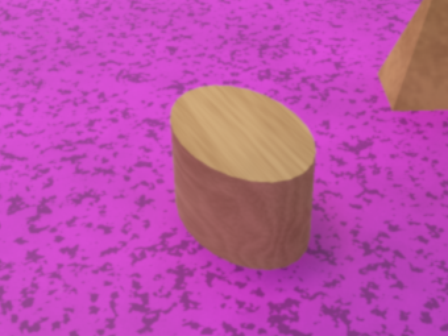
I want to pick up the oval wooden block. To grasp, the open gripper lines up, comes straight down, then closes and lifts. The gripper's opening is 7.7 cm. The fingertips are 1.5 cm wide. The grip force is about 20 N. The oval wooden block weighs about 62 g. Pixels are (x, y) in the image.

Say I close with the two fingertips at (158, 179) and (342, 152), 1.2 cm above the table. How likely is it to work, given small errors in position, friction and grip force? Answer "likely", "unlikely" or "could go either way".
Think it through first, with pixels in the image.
Way in: clear.
The fingers overlap it by 2.7 cm from their tips.
Width at the pads: 4.5 cm
Once gripped, the pads press on it about 10° from head-on.
Weight: about 62 g
Center of mass: (240, 172), 1.5 cm horizontally from the middle of where it's gripped
The pads can hold that.
Answer: likely
